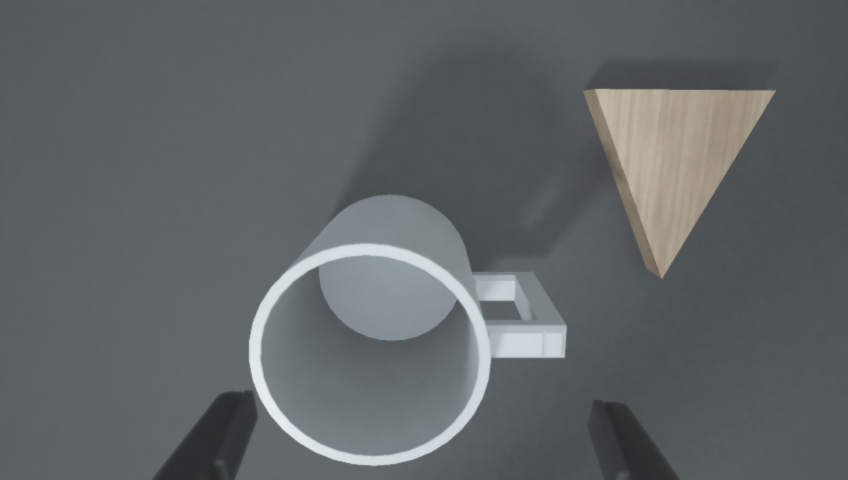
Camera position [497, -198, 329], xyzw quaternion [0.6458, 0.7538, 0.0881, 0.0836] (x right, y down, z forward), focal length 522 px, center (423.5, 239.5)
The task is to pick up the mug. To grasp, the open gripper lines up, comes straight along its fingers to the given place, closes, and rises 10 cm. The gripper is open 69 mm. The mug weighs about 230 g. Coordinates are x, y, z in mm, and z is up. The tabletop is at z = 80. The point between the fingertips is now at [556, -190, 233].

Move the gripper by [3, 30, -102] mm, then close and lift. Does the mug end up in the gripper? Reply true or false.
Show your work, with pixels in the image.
Open fingertips: [413, 282] and [586, 286]
Their height above the table: 51 mm
Way in: clear.
The fingers overlap it by 47 mm from their tips.
Width at the pads: 34 mm
Once gripped, the pads press on it head-on.
Weight: about 230 g
Center of mass: [398, 301]
The pads can hold that.
Answer: true

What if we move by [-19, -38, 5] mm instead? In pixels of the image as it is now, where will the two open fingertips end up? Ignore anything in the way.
[51, 297] and [419, 307]

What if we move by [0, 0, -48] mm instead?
[309, 314] and [541, 320]

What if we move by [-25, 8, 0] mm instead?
[304, 296] and [657, 305]
